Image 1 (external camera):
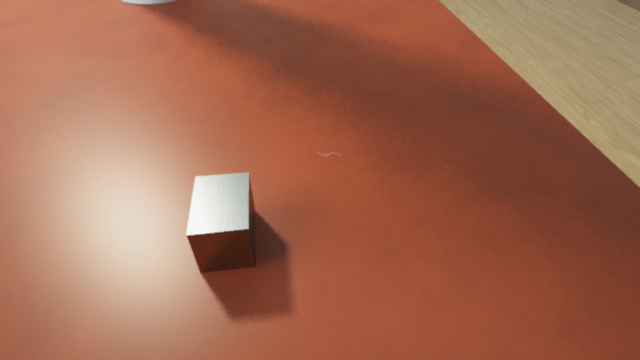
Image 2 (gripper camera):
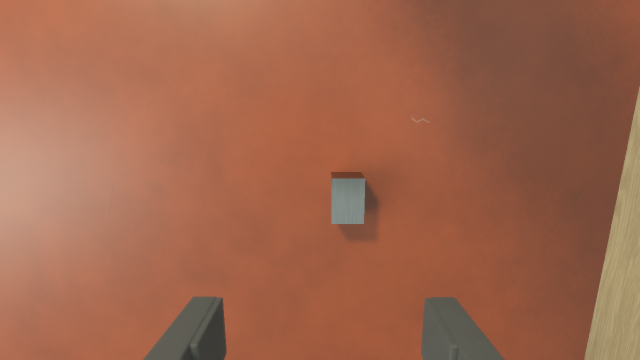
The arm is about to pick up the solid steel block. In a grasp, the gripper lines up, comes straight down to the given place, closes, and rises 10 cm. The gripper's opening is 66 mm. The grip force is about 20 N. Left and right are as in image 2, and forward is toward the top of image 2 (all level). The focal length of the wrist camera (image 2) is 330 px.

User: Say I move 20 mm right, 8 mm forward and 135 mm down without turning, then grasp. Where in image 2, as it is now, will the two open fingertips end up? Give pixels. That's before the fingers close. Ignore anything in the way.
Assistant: (305, 197) and (396, 197)

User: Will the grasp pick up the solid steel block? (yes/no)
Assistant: yes

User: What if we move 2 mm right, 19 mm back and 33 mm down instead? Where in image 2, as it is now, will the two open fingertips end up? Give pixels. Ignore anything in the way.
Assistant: (254, 315) and (402, 315)

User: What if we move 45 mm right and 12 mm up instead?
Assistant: (362, 350) and (584, 351)
